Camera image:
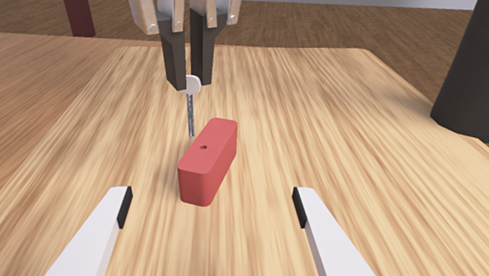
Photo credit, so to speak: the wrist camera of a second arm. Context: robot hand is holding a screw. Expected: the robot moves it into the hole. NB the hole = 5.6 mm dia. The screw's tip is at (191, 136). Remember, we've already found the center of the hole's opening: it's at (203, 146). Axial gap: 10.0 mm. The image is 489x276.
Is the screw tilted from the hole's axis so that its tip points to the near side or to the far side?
near side
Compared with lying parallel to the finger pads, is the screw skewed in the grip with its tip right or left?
left
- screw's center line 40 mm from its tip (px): (188, 83)
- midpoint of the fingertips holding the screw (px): (188, 81)
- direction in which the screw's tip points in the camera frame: [0.00, 0.87, 0.49]
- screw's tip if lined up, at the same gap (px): (202, 135)
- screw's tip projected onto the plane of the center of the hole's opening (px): (192, 147)
